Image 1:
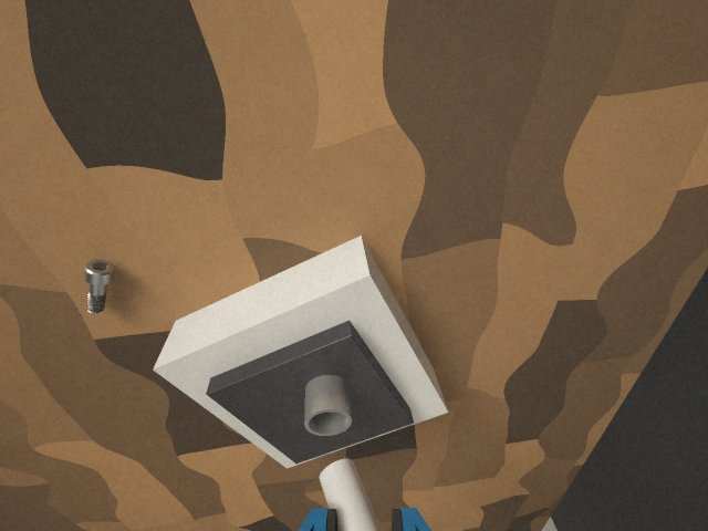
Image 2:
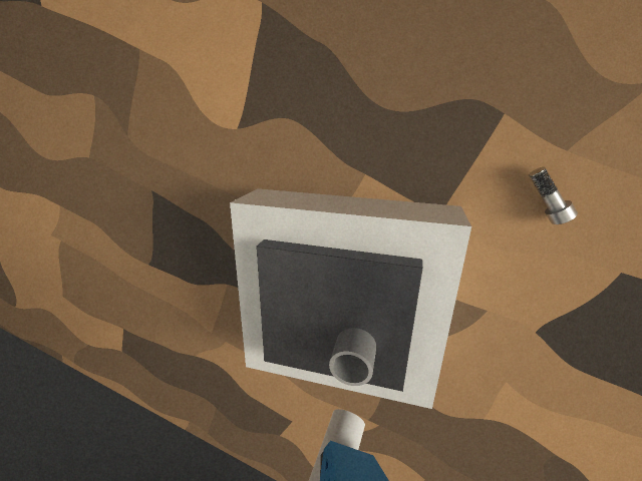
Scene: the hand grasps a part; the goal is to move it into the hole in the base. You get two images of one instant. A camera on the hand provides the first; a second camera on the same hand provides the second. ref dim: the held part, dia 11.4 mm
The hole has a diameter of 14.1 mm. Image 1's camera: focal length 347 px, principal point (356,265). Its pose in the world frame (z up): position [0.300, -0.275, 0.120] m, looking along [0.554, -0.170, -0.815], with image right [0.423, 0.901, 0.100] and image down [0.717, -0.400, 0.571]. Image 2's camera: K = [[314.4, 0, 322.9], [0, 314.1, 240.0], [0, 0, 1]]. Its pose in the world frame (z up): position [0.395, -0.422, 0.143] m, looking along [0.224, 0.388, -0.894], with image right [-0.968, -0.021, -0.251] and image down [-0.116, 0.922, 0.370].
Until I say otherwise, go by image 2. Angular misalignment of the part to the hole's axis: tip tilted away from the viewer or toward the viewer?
Toward
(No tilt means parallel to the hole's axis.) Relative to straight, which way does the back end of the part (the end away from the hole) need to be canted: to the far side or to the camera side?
Camera side
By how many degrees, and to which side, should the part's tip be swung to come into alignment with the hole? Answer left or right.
6 degrees, left
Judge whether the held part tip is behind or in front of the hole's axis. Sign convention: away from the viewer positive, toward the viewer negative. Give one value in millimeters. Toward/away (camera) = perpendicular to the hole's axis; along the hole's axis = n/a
3.4
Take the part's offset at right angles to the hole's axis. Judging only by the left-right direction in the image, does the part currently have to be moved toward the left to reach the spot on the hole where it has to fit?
Yes
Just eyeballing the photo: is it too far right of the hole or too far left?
It's too far right.
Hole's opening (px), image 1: (328,423)
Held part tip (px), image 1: (336,470)
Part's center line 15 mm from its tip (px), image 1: (355,521)
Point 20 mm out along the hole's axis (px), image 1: (330,482)
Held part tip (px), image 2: (348,418)
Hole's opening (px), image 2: (350,369)
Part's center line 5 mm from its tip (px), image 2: (344,433)
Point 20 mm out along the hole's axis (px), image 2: (340,413)
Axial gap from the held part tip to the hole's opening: 18.4 mm
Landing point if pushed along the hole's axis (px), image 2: (357,377)
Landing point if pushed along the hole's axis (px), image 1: (333,416)
